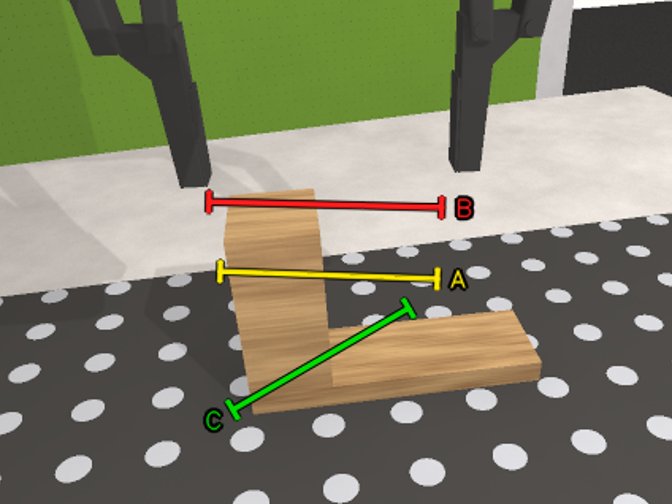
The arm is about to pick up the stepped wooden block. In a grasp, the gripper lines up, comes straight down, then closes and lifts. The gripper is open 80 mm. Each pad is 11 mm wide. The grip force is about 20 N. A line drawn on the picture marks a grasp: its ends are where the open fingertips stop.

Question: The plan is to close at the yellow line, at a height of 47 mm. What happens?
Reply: It's held firmly, and lifts cleanly.
